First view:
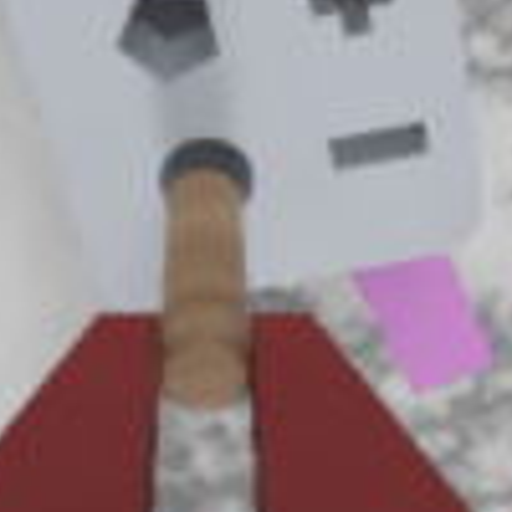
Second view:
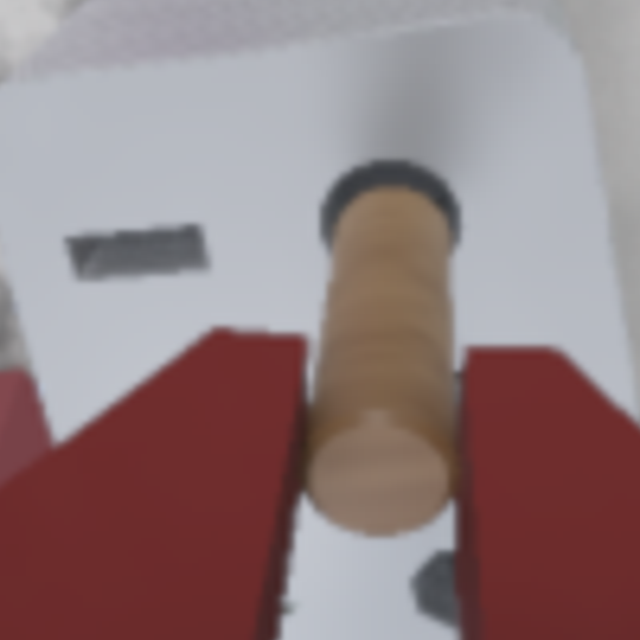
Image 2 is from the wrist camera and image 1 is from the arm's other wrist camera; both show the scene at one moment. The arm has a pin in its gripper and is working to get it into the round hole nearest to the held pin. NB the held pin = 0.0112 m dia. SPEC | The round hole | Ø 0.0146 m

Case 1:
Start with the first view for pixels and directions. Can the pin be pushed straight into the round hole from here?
Yes. It's lined up and straight, so slide it straight in.
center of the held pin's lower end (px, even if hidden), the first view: [204, 202]
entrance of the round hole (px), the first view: [206, 181]
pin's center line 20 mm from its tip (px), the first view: [204, 268]
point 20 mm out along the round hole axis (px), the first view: [207, 243]
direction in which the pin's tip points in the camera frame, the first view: [0.00, -0.58, 0.82]
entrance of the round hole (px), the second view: [390, 224]
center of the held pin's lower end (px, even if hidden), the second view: [393, 236]
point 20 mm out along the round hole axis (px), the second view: [385, 307]
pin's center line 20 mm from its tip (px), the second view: [387, 324]
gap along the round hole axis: 5.4 mm
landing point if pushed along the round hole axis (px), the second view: [394, 216]
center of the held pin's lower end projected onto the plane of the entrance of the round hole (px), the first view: [204, 186]
